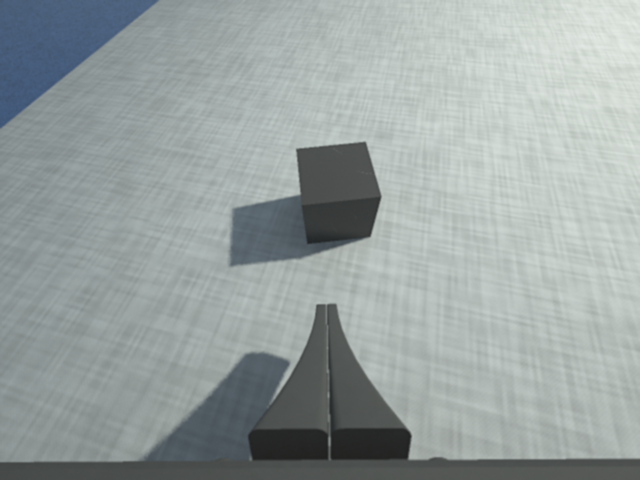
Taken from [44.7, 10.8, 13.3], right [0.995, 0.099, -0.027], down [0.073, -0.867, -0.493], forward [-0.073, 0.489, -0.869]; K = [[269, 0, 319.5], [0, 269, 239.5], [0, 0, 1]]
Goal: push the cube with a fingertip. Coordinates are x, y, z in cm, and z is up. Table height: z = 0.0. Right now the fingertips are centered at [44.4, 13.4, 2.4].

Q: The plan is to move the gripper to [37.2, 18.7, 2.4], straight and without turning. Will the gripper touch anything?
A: No

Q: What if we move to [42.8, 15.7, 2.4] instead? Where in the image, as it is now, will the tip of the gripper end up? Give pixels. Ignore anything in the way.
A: [295, 262]

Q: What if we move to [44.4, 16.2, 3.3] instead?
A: [332, 246]

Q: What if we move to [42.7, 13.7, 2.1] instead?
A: [288, 307]
